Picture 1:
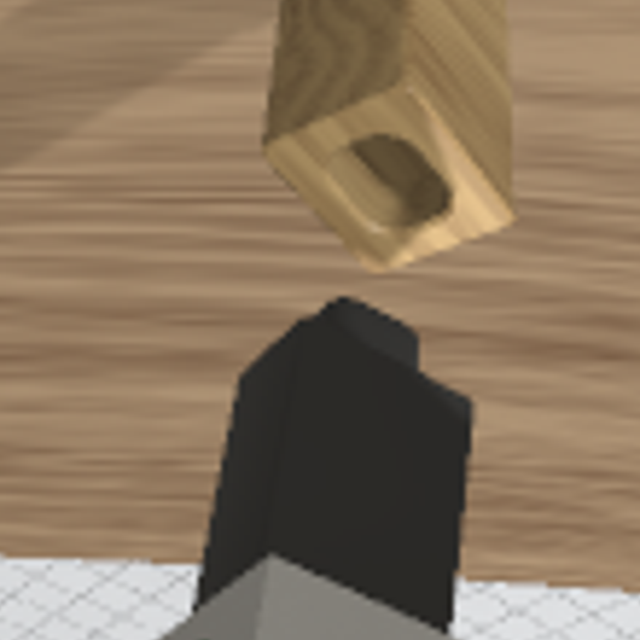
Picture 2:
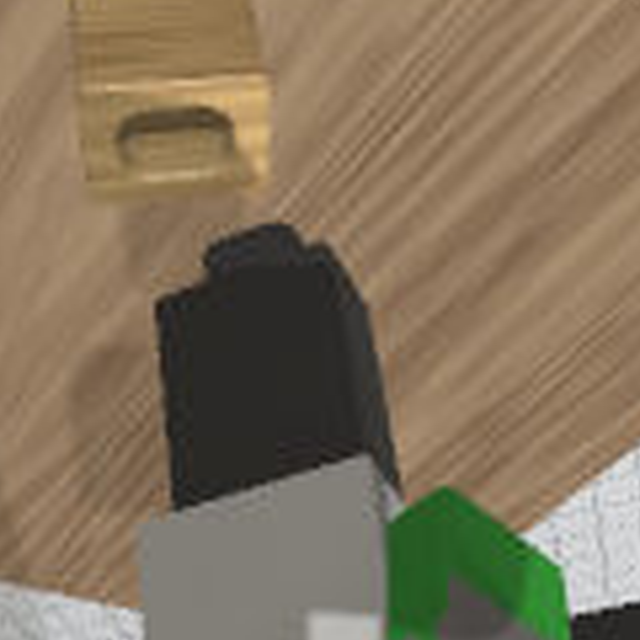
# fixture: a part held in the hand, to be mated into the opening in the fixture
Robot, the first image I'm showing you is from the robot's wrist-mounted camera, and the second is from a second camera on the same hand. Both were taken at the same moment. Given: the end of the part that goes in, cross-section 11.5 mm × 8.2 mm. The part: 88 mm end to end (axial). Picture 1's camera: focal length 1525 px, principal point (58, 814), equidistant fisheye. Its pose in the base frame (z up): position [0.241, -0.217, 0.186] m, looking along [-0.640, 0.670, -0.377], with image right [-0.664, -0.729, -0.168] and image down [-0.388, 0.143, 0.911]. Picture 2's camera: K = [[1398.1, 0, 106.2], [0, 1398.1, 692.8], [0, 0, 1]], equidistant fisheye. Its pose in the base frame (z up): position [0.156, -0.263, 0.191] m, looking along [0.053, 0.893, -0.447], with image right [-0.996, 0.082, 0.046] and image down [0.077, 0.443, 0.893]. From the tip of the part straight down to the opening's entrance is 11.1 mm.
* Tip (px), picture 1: (364, 331)
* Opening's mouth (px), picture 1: (389, 186)
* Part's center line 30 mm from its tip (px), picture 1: (328, 574)
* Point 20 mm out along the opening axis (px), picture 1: (381, 327)
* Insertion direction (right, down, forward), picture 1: [0.17, -0.91, 0.38]
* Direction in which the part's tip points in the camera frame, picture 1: [0.21, -0.92, 0.33]
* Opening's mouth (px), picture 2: (176, 144)
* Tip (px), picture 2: (254, 251)
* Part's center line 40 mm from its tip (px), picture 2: (297, 556)
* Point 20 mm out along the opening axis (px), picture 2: (190, 266)
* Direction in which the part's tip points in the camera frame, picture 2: [-0.05, -0.92, 0.39]
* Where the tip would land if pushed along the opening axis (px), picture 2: (244, 186)
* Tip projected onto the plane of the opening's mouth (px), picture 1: (369, 256)

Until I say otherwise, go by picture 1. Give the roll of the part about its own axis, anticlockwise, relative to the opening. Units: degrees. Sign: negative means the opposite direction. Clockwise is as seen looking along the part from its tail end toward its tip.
24

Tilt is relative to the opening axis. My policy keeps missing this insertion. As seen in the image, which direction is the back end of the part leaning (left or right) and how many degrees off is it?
Left, 3 degrees

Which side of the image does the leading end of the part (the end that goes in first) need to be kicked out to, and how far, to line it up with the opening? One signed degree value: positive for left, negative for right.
3°

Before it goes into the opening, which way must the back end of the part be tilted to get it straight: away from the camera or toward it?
The back end must be tilted 2° toward the camera.

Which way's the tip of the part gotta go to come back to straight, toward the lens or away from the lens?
Away

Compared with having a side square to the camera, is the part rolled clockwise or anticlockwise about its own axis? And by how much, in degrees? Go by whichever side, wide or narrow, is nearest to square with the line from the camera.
Clockwise, 28 deg

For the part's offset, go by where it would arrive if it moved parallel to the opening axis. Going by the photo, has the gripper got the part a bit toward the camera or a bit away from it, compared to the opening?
A bit away from the camera, 10.7 mm.

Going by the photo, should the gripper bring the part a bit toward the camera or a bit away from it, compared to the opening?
A bit toward the camera, 10.7 mm.
